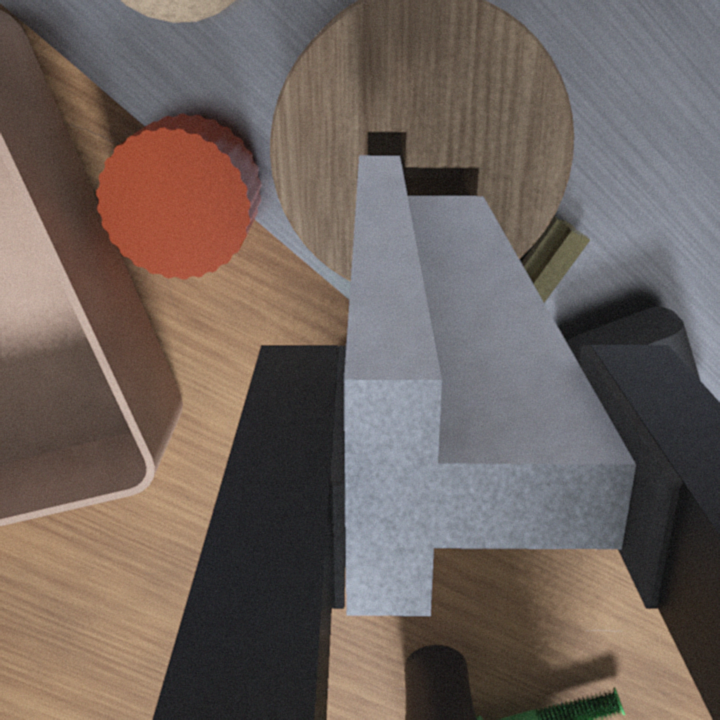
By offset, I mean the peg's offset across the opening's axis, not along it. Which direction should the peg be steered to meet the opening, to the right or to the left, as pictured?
It should be steered to the right.
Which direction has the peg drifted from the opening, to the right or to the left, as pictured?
It has drifted to the left.
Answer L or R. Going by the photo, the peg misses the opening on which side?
L
